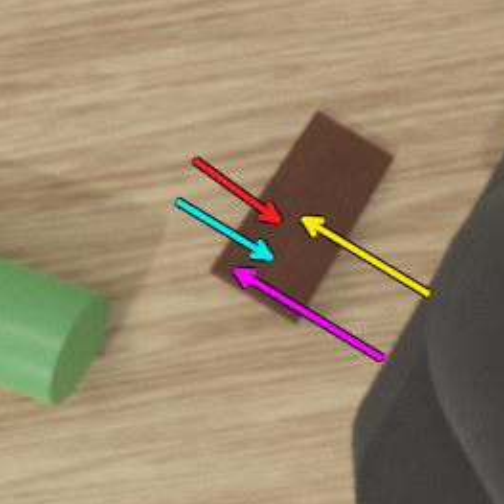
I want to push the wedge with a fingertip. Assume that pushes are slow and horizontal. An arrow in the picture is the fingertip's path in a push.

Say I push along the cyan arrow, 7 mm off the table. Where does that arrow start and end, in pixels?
From (178, 202) to (269, 256)

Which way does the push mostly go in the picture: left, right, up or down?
right

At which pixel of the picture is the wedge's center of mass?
(295, 232)

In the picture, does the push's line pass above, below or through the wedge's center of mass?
Below it

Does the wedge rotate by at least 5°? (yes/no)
yes
